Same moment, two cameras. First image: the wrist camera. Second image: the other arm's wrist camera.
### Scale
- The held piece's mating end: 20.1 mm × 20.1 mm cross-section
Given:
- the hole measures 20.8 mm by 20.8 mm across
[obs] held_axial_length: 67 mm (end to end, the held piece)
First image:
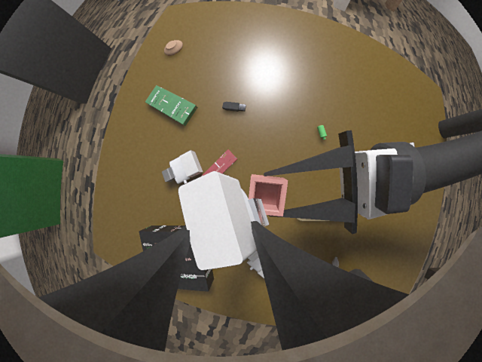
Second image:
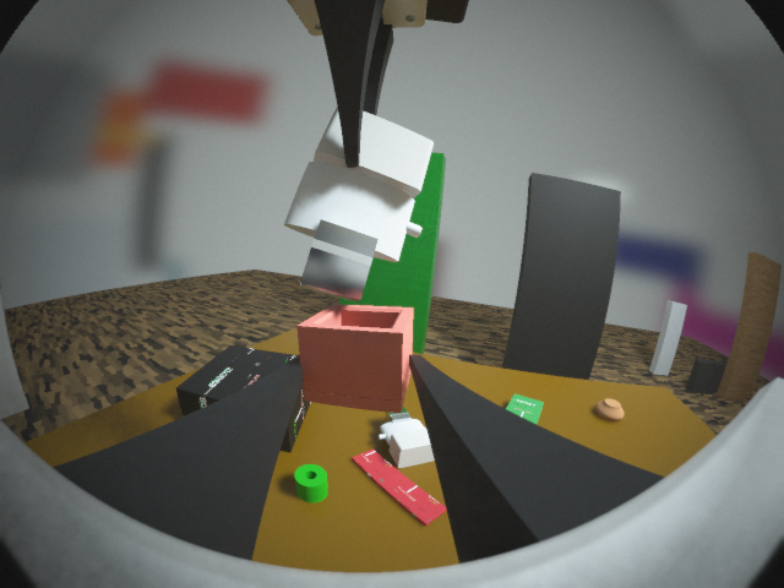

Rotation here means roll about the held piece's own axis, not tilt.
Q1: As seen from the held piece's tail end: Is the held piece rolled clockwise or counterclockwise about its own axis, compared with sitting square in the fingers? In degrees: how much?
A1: 15° counterclockwise
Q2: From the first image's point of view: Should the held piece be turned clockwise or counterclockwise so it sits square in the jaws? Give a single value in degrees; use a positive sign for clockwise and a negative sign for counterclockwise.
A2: 15
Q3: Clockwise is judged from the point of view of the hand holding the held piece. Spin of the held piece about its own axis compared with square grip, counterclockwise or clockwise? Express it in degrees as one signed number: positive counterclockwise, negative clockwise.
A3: 15
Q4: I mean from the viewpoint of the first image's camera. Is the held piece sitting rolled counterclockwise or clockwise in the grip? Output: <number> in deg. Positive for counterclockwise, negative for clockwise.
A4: 15
